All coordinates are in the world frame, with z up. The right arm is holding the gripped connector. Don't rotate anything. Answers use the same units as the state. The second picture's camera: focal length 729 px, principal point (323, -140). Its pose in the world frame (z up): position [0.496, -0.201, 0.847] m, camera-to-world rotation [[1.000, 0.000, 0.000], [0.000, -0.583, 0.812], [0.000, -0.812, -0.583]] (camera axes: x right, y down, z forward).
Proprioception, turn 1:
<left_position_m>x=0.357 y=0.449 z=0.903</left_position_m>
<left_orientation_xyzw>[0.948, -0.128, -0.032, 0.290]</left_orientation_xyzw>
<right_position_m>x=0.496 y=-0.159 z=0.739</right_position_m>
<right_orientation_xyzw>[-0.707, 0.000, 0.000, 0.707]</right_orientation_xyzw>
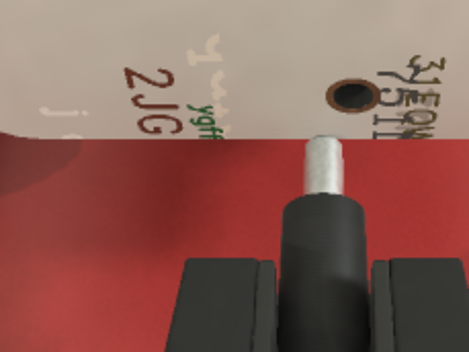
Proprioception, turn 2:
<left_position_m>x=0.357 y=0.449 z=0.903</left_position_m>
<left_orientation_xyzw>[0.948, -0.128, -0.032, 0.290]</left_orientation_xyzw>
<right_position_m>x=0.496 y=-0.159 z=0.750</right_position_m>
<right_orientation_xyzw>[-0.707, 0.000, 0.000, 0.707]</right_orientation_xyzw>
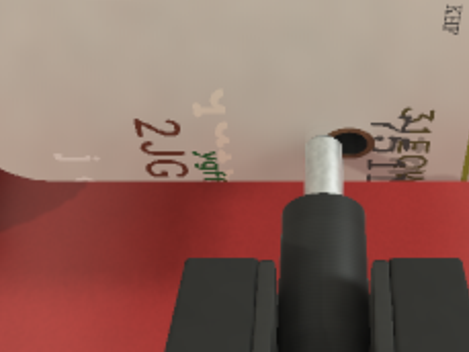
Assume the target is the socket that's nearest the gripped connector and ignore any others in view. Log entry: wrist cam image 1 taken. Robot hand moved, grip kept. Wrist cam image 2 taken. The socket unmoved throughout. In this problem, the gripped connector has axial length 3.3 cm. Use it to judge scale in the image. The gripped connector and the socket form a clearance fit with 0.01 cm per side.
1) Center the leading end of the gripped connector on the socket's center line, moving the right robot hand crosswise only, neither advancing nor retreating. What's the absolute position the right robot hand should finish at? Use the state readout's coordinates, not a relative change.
x=0.500 y=-0.159 z=0.750
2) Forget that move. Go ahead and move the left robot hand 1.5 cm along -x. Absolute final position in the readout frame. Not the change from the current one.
x=0.342 y=0.449 z=0.903
